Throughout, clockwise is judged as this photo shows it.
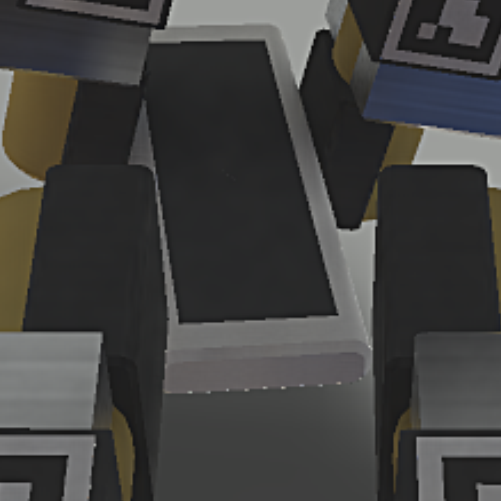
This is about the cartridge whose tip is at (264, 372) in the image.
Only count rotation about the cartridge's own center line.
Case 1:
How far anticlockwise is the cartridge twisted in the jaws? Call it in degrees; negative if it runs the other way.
+11.6
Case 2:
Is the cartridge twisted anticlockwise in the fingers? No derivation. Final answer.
yes
